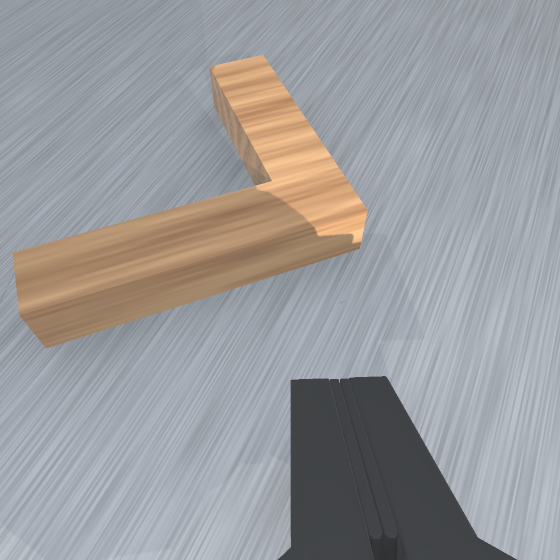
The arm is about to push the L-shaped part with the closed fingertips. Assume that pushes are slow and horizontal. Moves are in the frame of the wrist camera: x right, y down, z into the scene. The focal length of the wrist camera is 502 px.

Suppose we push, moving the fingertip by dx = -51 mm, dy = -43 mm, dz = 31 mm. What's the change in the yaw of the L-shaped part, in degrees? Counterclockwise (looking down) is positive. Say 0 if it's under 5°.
-26

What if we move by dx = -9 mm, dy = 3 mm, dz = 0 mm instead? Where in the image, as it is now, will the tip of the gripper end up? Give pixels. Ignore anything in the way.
(293, 441)

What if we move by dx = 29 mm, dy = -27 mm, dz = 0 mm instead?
(474, 299)
